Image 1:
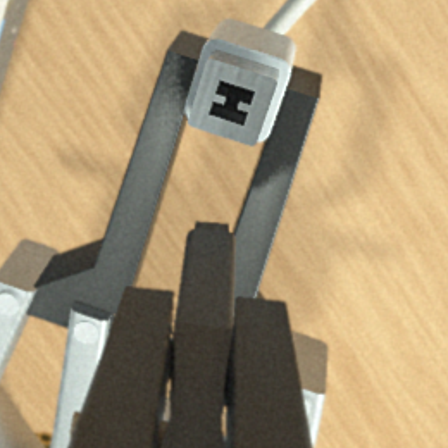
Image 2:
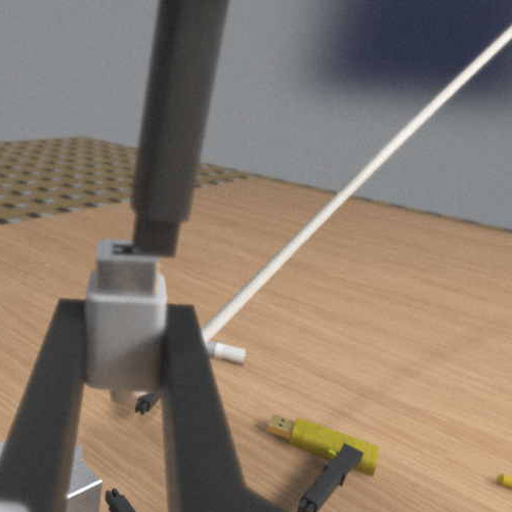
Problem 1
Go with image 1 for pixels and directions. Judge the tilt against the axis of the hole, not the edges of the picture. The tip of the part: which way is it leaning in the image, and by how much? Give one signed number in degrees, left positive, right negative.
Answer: 5°
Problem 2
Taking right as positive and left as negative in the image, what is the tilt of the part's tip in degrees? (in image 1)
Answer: -5°
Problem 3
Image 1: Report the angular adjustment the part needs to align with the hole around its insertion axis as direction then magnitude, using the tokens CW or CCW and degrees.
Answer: CW 13
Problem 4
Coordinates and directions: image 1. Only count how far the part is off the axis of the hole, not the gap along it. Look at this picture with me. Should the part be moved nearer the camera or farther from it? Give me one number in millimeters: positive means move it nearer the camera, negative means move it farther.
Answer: +17.8 mm
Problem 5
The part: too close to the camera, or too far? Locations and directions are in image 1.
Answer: Too far
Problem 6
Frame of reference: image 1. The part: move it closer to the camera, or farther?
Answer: Closer
